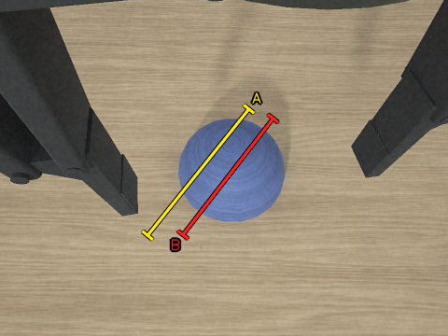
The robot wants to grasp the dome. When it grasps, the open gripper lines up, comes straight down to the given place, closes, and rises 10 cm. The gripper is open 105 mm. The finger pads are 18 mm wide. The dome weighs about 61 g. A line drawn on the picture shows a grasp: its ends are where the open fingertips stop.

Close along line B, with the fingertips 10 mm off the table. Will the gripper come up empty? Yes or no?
No
